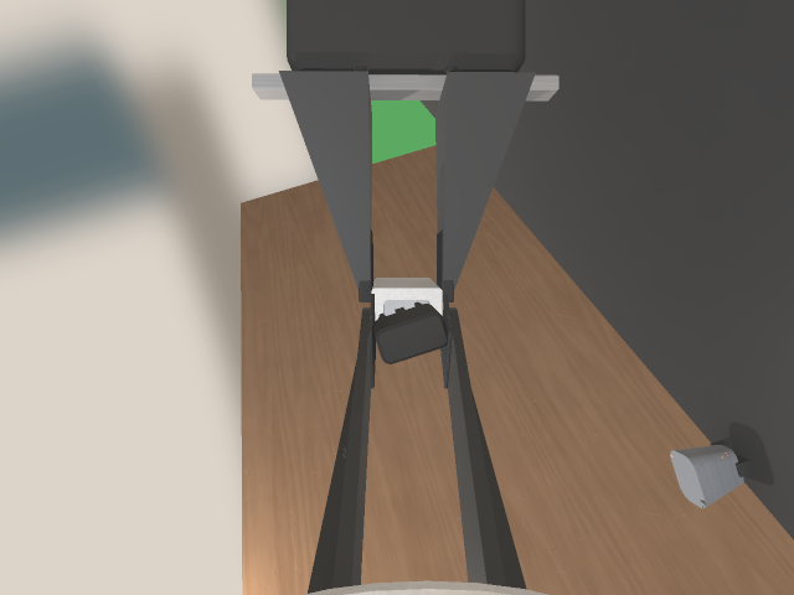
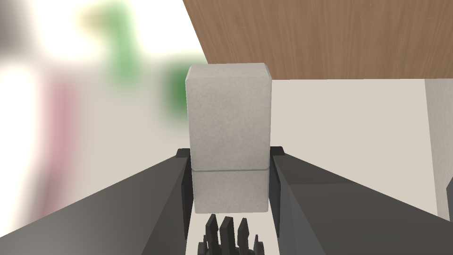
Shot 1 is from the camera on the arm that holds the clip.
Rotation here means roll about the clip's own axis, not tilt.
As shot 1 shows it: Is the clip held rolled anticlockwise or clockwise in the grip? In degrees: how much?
anticlockwise, 17.4°

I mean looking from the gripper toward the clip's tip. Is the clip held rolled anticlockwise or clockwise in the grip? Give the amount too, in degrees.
anticlockwise, 17.4°

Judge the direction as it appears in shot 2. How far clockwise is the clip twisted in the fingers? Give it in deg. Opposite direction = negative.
17.4

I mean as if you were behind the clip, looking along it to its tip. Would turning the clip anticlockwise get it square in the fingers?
no

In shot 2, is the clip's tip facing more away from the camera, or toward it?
toward
